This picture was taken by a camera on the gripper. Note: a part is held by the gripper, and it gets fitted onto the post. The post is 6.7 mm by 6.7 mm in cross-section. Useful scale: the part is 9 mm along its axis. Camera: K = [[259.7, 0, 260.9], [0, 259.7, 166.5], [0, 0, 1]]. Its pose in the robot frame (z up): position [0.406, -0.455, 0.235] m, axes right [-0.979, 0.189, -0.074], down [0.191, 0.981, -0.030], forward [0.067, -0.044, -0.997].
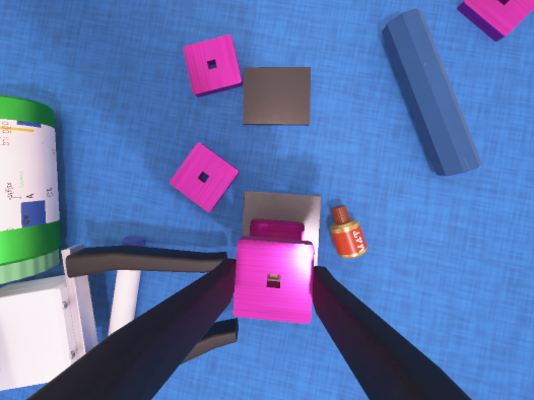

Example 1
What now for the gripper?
It's lined up and straight, so slide it straight on.
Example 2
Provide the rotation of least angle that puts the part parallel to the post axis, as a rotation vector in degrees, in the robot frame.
[0, 0, 0]
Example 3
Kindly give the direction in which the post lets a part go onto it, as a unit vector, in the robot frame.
[0.00, 0.00, -1.00]
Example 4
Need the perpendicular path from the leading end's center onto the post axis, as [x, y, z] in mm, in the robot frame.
[0.0, -0.1, 0.0]
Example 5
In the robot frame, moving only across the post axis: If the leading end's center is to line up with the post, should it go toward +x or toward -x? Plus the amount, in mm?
0.0 mm
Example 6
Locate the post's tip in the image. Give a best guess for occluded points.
(273, 274)
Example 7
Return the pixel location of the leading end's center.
(273, 274)
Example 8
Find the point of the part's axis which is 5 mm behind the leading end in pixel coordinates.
(273, 278)
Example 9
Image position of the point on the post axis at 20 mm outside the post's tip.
(272, 289)
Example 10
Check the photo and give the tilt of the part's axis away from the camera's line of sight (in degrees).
21 degrees
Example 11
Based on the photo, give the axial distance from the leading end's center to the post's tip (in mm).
0.3 mm
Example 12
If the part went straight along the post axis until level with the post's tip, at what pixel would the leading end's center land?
(273, 274)
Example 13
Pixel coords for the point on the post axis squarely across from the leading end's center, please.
(273, 274)
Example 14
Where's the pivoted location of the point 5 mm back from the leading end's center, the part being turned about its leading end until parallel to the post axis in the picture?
(273, 278)
